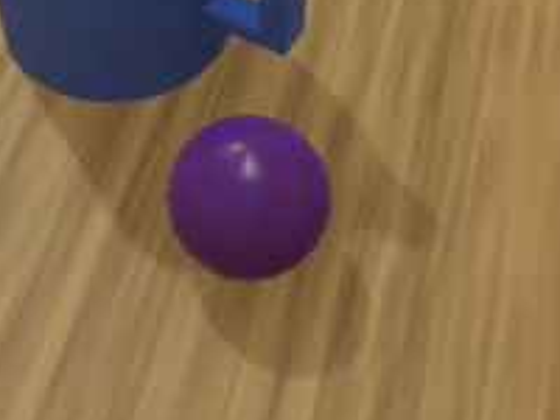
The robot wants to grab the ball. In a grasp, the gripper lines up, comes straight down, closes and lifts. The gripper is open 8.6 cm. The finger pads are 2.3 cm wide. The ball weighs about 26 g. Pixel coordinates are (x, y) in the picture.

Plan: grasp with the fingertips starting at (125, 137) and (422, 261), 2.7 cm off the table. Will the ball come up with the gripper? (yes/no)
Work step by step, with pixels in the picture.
Way in: clear.
The fingers overlap it by 1.7 cm from their tips.
Width at the pads: 4.2 cm
Once gripped, the pads press on it about 10° from head-on.
Weight: about 26 g
Center of mass: (249, 198), 0.1 cm horizontally from the middle of where it's gripped
The pads can hold that.
Answer: yes
